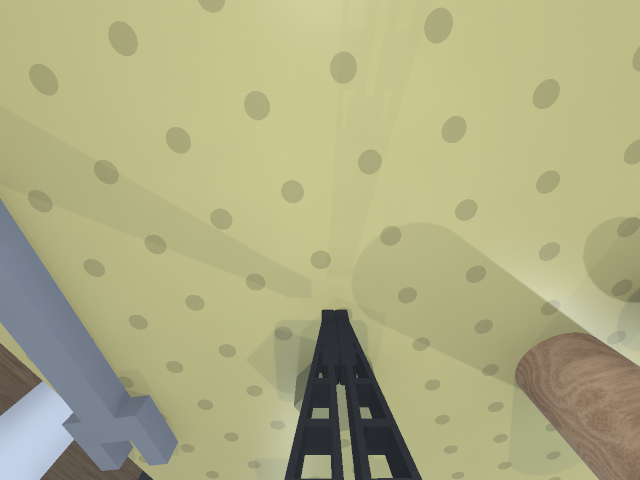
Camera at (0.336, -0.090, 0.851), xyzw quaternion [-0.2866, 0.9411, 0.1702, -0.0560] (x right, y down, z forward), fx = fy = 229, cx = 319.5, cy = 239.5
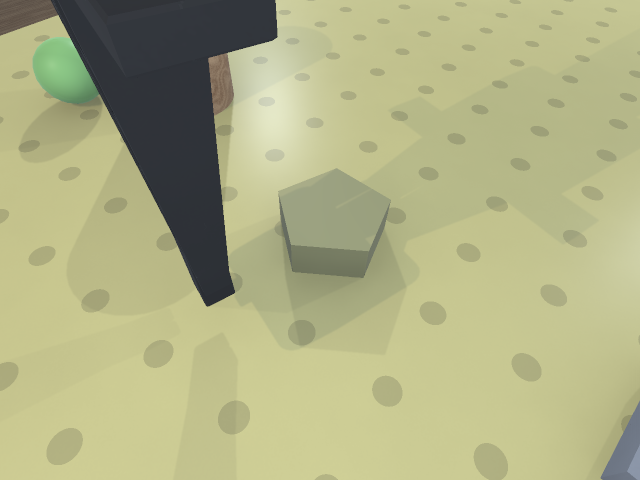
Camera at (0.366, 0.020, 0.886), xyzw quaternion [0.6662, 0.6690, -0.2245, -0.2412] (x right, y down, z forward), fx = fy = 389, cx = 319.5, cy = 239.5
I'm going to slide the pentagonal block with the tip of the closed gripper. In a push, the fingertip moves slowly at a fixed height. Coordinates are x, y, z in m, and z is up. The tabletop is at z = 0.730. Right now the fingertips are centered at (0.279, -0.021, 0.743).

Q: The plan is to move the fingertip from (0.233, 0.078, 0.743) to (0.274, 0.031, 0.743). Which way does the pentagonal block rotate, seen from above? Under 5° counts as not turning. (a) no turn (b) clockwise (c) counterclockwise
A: b
